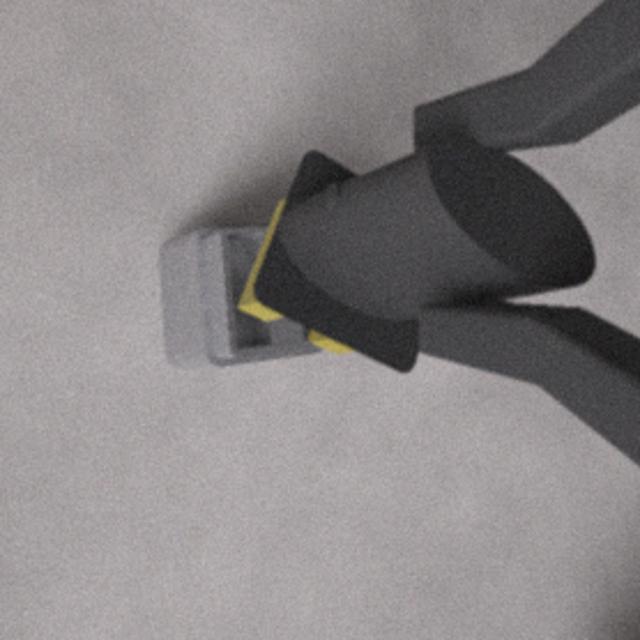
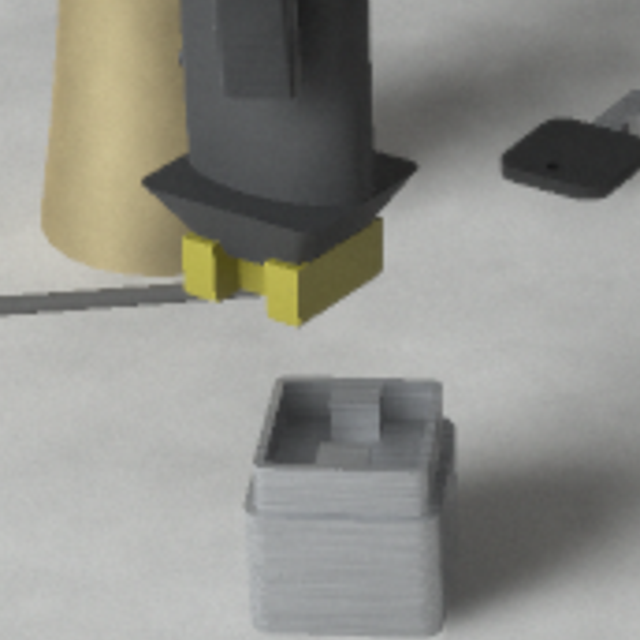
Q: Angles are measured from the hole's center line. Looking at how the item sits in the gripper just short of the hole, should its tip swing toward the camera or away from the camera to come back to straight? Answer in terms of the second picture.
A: Its tip should swing 3° away from the camera.
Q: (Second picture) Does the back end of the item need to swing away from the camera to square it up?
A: No
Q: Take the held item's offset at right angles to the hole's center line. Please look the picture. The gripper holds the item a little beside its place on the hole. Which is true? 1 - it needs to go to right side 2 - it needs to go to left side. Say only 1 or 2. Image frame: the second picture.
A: 1
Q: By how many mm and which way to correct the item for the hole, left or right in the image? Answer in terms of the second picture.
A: 9.6 mm right
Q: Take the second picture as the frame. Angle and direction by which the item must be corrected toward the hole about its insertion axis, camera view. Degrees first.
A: 29° counterclockwise
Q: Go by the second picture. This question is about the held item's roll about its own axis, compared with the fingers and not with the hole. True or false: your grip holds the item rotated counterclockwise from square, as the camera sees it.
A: False
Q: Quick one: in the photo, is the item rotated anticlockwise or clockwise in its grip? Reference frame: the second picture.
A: It's rotated clockwise in its grip.
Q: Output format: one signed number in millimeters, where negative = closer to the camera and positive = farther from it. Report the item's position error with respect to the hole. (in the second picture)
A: 1.4
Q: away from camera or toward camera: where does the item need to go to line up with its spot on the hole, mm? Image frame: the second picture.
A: toward camera, 1.4 mm
